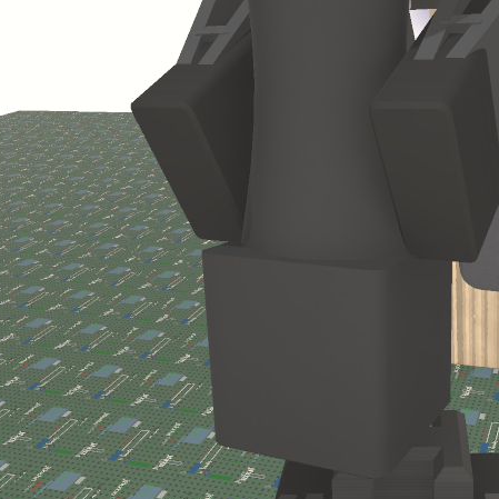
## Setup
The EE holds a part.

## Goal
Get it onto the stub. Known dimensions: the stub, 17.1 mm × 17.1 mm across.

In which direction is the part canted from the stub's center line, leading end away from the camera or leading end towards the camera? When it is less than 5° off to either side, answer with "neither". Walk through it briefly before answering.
Leading end at [340, 420]
50 mm back along its center line: [329, 22]
If it were straight, that would be at [327, 20]
The difference has a component of 1.1 px away from the camera
At about 0.71 px/mm, that's 1.1 / 0.71 = 1.5 mm
Its tail end leans asin(1.5 / 50) = 2° that way, so its leading end points towards the camera
Answer: neither
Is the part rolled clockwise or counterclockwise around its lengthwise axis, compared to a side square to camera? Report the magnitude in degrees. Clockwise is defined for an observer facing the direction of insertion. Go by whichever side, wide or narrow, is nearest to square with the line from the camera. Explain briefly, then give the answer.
Across its leading end, its midline runs from [264, 405] to [423, 436]
Square to the camera, that would run from [249, 425] to [428, 415]
So it's rolled about 29° clockwise
Answer: 29° clockwise
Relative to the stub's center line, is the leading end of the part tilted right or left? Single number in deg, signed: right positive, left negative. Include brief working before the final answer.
Leading end at [340, 420]
50 mm back along its center line: [329, 22]
If it were straight, that would be at [327, 20]
The difference has a component of 1.2 px right
At about 8.81 px/mm, that's 1.2 / 8.81 = 0.1 mm
Its tail end leans asin(0.1 / 50) = 0° that way
Answer: 0
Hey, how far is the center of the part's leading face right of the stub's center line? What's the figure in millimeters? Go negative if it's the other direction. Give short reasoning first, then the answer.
Leading end at [340, 420], stub at [404, 436]
Gap along the axis ≈ 1.9 mm
Pushed straight on, it lands at [340, 433]
Its miss has a component of 63.2 px left
Scale that way ≈ 7.58 px/mm
Offset = 63.2 / 7.58 = 8.3 mm
Answer: -8.3
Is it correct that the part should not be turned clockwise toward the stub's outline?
Yes
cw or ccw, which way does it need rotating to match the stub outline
ccw
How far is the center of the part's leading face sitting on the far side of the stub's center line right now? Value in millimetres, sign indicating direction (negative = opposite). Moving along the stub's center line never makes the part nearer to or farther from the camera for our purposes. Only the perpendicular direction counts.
1.4
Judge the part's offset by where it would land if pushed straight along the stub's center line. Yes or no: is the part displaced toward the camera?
No
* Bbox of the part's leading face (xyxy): [209, 374, 454, 483]
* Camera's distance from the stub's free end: 9.5 cm
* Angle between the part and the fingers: 60°
